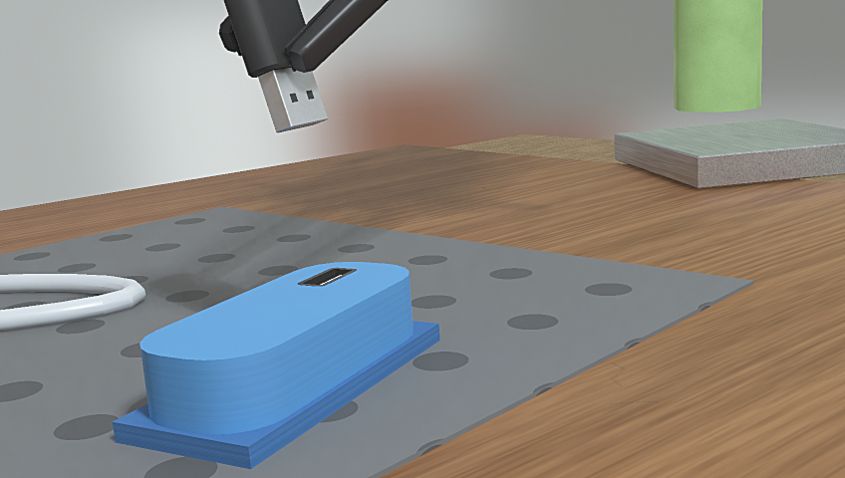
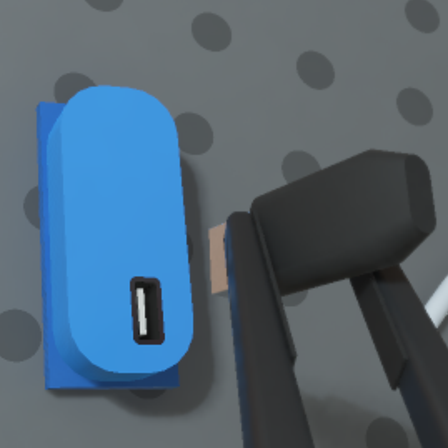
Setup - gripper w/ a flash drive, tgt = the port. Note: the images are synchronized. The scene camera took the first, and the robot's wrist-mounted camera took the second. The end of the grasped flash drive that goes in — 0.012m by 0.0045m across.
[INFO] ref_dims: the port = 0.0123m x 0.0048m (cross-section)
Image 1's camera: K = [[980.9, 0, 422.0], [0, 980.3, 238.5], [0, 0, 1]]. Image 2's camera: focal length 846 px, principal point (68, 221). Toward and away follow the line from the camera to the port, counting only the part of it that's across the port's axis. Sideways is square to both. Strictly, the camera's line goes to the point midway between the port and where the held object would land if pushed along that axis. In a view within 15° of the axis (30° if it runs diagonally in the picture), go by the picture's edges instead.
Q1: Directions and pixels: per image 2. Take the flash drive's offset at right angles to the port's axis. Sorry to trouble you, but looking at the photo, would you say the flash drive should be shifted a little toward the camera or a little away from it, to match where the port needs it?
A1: toward
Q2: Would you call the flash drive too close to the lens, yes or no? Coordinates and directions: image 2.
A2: No
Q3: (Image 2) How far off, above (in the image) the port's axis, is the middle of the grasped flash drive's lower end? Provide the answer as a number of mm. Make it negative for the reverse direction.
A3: 0.7
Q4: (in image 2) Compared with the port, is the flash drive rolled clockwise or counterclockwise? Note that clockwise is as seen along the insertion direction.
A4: clockwise
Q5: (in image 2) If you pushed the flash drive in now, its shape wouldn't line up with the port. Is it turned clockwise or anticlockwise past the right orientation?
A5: It's turned clockwise past it.
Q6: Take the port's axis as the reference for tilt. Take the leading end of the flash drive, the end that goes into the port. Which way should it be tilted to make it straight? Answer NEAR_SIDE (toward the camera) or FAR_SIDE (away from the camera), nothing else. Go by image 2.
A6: FAR_SIDE
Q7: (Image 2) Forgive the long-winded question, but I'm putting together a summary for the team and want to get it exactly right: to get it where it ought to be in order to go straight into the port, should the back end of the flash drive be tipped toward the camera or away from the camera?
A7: Toward
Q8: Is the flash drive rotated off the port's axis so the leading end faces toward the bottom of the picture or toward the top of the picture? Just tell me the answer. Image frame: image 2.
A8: up
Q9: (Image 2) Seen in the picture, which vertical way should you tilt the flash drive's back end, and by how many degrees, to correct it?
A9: Up, 8°
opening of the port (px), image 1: (327, 276)
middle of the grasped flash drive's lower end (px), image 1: (302, 126)
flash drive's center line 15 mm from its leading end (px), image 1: (279, 55)
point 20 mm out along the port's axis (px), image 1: (319, 183)
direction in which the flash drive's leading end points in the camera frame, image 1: [0.30, 0.95, 0.07]
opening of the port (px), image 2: (147, 310)
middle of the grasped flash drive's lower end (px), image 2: (219, 263)
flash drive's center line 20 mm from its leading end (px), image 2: (304, 233)
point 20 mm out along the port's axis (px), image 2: (184, 288)
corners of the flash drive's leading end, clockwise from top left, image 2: (208, 228), (227, 233), (230, 298), (210, 295)
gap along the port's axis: 32.0 mm
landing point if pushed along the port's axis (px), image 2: (153, 302)
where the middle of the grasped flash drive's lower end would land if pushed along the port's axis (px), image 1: (316, 278)
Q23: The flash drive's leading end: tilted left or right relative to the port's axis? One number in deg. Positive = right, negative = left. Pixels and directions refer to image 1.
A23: 13
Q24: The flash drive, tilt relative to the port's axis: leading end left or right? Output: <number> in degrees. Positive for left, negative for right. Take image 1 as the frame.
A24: -13
